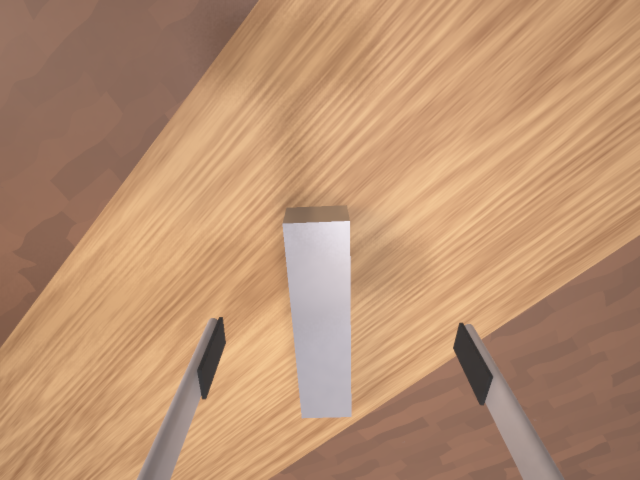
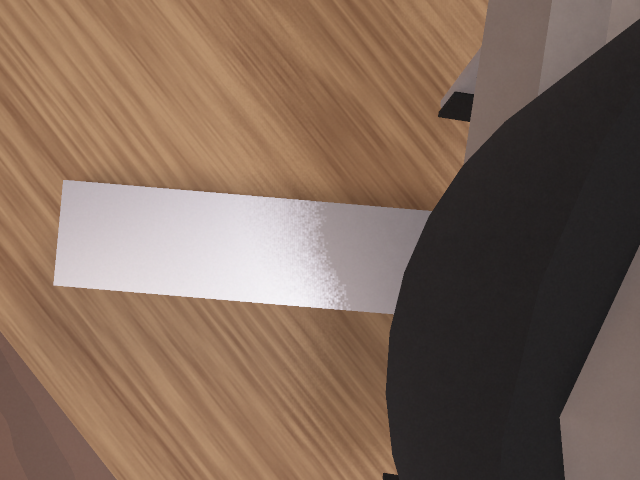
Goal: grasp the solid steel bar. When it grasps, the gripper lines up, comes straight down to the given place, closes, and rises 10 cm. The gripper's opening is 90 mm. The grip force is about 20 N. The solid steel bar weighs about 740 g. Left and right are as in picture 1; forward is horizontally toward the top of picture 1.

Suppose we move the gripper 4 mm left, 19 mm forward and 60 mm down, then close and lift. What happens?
It swings in the fingers, since they grip too far from its center of mass.

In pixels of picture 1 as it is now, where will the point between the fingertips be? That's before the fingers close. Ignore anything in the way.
(328, 225)

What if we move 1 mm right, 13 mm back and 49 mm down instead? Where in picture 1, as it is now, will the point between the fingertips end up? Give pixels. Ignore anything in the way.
(337, 289)
